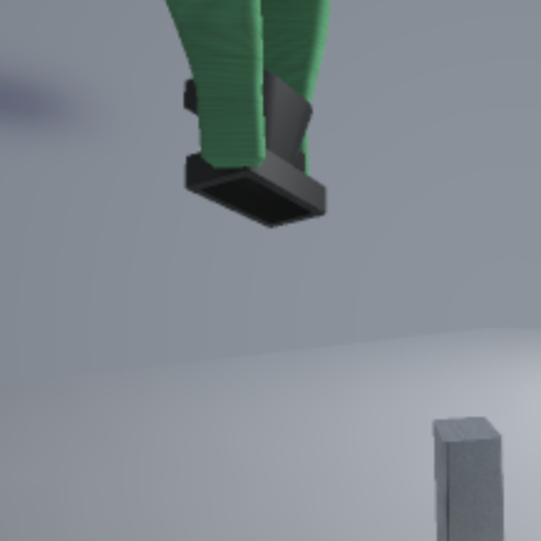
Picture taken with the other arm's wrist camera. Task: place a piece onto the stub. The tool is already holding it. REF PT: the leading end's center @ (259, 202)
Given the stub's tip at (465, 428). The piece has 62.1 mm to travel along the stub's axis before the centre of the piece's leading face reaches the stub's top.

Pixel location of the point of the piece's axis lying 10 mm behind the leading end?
(260, 168)

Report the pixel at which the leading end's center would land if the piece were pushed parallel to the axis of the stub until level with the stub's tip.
(270, 425)

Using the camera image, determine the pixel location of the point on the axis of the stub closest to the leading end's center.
(459, 194)

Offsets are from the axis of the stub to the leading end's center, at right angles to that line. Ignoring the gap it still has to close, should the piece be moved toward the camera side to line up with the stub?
Yes

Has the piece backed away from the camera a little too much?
Yes

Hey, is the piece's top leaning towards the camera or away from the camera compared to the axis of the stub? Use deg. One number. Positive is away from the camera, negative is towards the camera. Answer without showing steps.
17

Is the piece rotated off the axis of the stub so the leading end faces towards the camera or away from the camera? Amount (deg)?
17 degrees towards

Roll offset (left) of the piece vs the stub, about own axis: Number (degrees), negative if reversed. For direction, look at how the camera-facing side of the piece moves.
33

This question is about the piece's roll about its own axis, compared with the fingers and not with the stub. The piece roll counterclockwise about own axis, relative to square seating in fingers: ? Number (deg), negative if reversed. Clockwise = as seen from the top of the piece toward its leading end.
-23
